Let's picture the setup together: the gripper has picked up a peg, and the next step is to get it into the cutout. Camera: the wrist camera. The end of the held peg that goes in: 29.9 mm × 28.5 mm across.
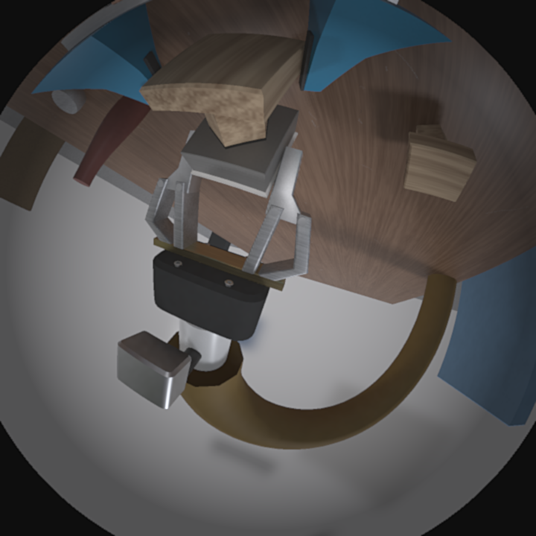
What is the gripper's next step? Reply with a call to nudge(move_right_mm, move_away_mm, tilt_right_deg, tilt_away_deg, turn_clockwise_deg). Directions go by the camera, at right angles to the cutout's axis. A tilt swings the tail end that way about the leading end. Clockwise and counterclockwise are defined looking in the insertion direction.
nudge(0.1, 0.2, 0, 0, 0)
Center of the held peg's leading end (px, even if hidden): [240, 125]
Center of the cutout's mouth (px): [240, 125]
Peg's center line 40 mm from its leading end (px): [227, 56]
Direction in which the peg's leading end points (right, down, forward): [0.00, 0.02, 1.00]
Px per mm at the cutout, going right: 2.1
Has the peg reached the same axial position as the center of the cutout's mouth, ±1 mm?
Yes
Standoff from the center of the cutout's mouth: 1 mm
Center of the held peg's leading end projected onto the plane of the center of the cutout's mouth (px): [240, 126]
